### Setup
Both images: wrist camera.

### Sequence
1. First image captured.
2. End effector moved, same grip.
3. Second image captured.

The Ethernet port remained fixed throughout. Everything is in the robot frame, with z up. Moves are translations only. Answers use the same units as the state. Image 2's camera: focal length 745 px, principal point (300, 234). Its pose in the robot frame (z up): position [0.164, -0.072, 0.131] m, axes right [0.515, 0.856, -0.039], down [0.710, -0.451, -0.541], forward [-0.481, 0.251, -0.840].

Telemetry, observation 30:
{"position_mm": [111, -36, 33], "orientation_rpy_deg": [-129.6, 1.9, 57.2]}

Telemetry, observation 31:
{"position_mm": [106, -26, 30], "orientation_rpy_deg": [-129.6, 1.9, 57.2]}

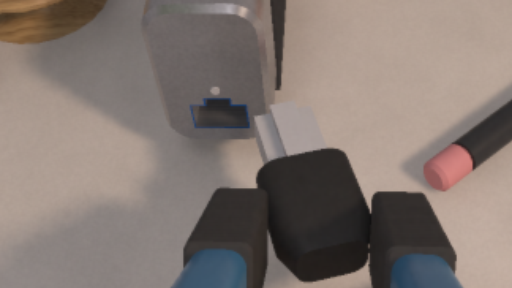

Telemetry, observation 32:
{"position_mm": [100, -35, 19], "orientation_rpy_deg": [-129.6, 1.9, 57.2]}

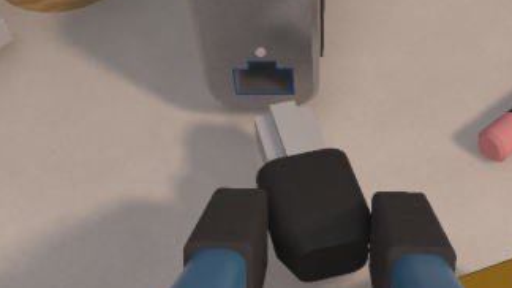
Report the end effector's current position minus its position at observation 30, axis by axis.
[-11, 1, -14]
